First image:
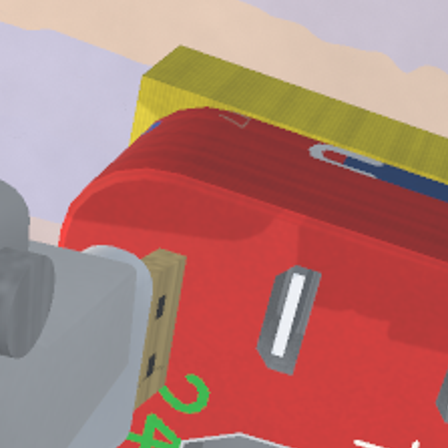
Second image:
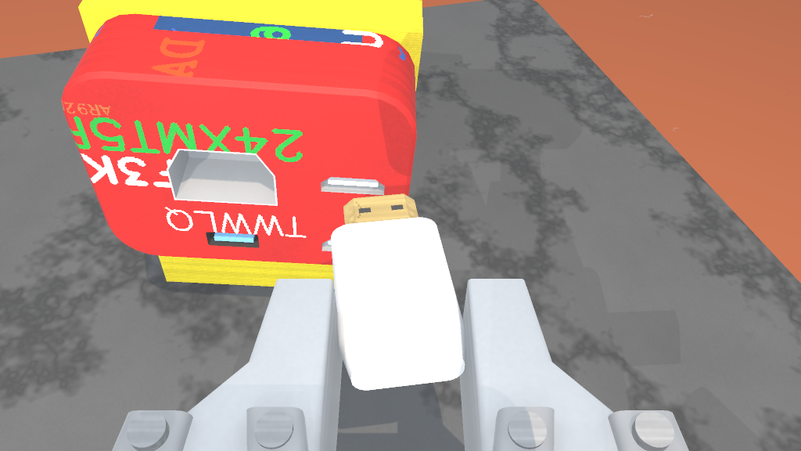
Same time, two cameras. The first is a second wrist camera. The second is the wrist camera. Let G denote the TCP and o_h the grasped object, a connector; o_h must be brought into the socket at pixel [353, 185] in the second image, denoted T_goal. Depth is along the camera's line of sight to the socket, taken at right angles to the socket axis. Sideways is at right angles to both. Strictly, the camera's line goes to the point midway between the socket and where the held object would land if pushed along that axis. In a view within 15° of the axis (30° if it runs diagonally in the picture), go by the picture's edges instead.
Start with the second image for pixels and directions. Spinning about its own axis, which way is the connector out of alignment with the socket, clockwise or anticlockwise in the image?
It's out anticlockwise.

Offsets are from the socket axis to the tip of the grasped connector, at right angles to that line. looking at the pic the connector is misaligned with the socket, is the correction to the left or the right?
to the left

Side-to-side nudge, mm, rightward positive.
-5.6 mm

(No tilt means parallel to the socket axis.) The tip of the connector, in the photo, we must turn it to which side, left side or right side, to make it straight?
right

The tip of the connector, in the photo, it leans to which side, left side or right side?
left

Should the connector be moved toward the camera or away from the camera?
away from the camera

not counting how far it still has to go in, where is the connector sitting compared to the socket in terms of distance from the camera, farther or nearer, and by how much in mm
nearer, 10.5 mm

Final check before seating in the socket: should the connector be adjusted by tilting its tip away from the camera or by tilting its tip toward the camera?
It should be adjusted by tilting its tip 8.8° toward the camera.

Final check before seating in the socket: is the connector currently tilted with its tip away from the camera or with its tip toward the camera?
It is tilted with its tip 8.8° away from the camera.

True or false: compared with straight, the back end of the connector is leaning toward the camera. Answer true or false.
true
